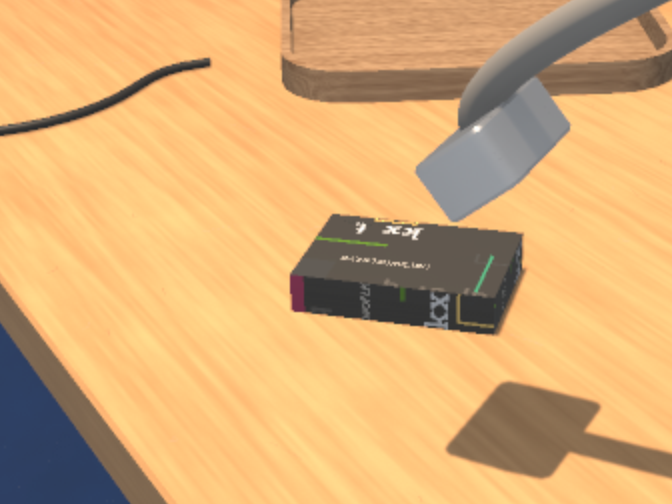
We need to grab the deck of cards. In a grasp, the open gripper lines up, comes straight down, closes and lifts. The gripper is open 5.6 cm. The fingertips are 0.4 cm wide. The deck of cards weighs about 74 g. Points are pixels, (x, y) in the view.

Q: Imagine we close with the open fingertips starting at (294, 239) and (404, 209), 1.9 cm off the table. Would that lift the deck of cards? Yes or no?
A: No
